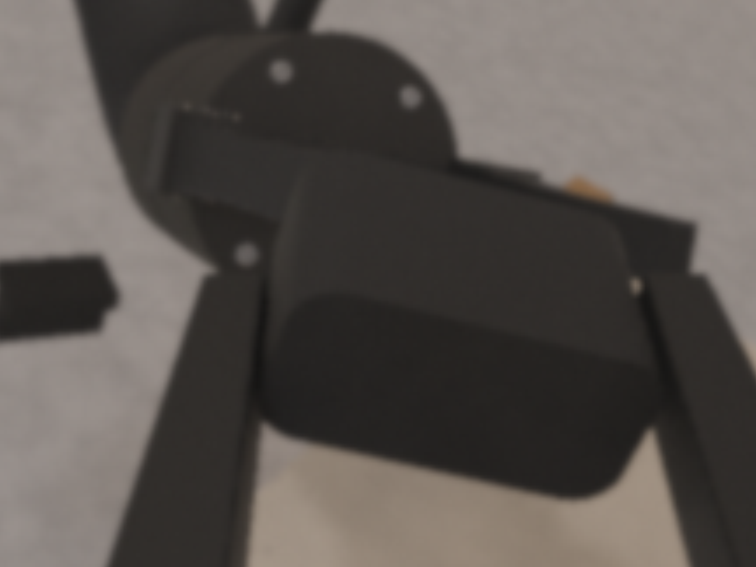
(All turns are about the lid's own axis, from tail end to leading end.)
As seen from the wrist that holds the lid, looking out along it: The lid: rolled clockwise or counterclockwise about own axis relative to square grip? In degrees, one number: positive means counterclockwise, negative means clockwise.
-17.6
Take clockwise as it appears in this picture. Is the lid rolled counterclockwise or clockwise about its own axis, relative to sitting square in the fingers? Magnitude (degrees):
Clockwise, 17.6°
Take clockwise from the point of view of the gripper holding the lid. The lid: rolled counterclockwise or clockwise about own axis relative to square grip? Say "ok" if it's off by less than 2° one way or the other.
Clockwise
